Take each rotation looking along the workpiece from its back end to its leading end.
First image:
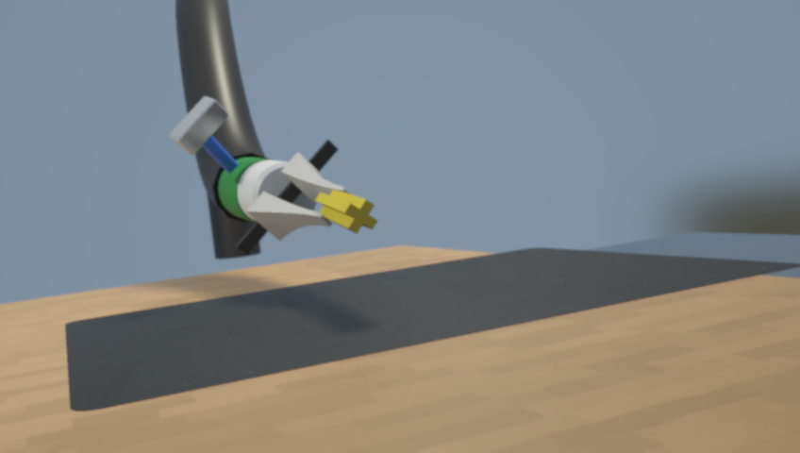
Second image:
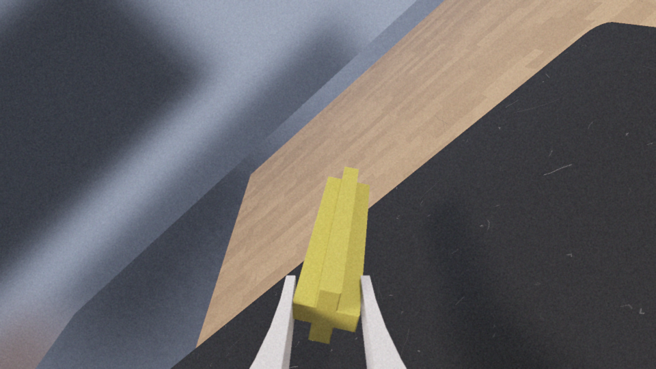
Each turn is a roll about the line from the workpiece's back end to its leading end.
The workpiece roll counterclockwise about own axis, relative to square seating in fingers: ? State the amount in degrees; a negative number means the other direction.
-10
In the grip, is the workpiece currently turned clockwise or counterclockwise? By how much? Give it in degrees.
Clockwise, 10°
